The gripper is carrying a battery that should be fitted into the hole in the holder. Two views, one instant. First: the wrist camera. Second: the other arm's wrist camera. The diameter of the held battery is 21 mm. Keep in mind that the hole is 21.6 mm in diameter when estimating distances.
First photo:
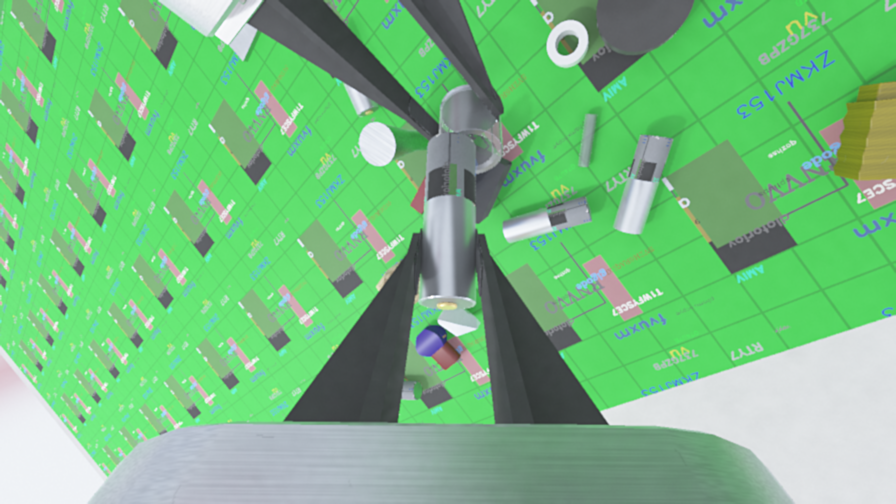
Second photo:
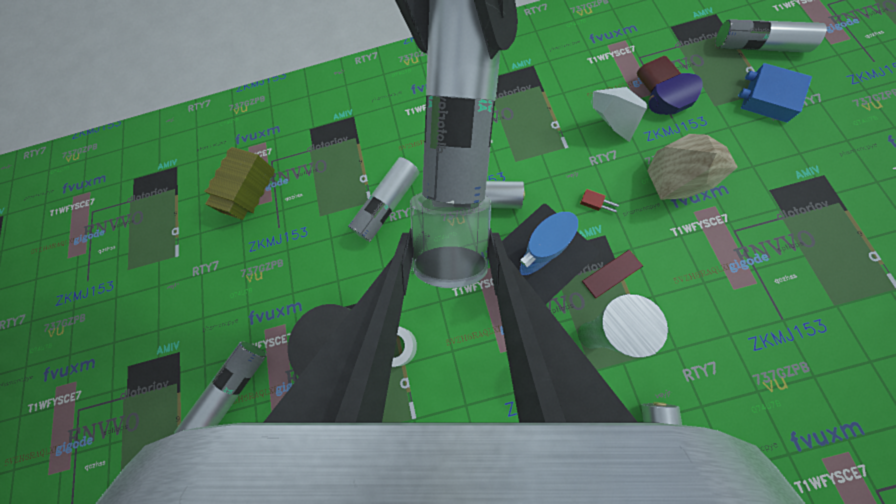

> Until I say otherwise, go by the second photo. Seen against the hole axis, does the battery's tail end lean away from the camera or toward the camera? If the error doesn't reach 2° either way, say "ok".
Away
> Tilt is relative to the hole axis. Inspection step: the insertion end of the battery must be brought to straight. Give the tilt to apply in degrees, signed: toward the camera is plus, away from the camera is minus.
-4°
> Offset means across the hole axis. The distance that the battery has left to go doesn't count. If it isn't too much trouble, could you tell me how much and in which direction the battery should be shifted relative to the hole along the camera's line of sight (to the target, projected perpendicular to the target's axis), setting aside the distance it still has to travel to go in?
13 mm away from the camera
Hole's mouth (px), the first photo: (470, 153)
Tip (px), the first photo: (451, 147)
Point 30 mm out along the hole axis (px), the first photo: (471, 206)
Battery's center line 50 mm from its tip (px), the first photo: (448, 253)
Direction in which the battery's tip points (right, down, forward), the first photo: [0.02, -0.93, 0.37]
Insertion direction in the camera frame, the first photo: [0.01, -0.89, 0.46]
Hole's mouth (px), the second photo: (450, 200)
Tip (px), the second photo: (453, 196)
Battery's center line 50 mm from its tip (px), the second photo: (466, 22)
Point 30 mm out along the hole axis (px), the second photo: (450, 115)
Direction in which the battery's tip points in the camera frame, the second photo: [-0.07, 0.92, 0.38]
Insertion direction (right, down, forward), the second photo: [0.00, 0.89, 0.45]
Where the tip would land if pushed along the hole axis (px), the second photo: (453, 212)
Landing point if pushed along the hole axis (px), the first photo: (451, 137)
